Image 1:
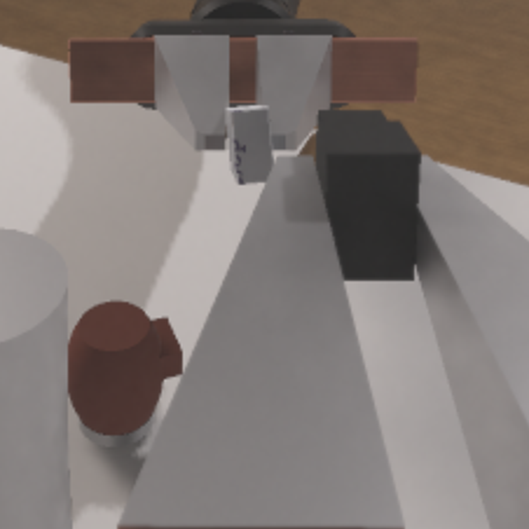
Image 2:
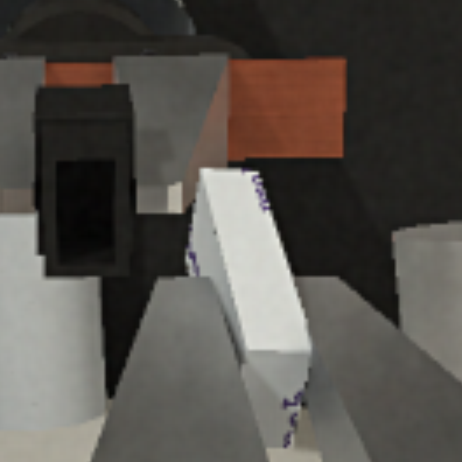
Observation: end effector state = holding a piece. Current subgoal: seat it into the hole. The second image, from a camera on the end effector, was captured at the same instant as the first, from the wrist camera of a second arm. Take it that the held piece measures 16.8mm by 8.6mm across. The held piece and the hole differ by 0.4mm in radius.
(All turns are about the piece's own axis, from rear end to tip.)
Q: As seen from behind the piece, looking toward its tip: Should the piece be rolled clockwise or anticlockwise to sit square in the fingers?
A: anticlockwise
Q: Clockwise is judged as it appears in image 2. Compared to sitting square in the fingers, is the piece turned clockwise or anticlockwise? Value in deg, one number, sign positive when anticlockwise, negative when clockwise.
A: -6
